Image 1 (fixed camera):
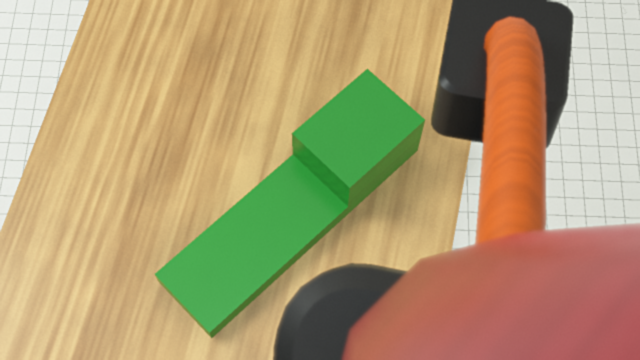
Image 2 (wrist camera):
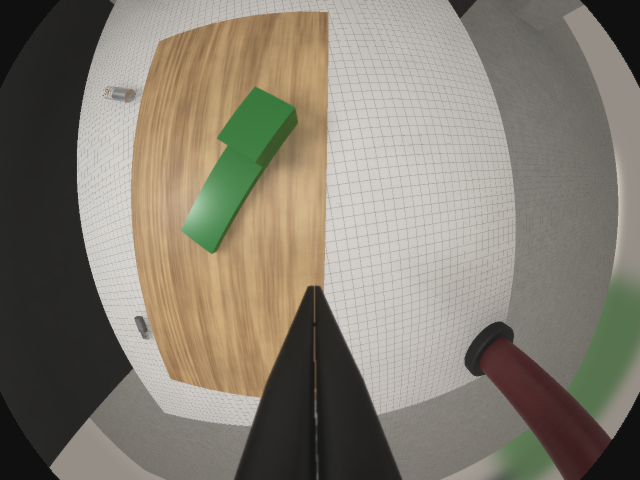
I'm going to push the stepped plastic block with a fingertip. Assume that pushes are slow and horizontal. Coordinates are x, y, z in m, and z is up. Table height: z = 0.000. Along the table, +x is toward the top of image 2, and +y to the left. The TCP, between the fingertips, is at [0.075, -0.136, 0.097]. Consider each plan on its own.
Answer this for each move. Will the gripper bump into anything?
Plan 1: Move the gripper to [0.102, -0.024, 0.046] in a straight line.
No
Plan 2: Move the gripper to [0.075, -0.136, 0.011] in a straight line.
No
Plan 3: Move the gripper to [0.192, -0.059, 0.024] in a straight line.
Yes
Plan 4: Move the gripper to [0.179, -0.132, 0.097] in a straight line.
No
